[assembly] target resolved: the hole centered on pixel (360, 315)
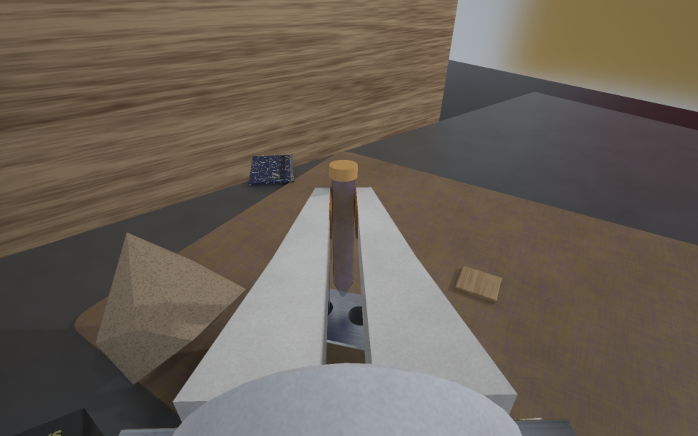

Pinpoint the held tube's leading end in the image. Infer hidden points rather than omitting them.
(343, 295)
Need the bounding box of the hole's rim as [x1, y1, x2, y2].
[348, 306, 372, 325]
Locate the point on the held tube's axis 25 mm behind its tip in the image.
(343, 258)
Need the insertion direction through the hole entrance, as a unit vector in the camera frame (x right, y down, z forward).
[-0.02, 0.83, 0.56]
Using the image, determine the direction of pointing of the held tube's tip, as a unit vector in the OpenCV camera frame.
[-0.01, 0.88, 0.48]
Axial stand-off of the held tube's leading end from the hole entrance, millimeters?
9 mm
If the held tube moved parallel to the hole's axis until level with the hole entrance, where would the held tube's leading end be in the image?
(343, 306)
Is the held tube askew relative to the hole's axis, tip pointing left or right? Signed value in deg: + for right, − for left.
1
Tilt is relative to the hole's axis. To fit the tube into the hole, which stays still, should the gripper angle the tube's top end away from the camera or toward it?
Angle the top end 5 degrees toward the camera.
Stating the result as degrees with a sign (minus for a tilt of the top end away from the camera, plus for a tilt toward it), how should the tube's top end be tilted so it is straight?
+5°
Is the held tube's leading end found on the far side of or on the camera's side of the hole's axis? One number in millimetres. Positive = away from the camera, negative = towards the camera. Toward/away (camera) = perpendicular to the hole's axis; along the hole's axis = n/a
6
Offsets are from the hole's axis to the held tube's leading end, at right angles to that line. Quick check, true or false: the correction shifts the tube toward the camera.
True
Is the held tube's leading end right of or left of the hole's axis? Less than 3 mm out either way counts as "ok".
Left
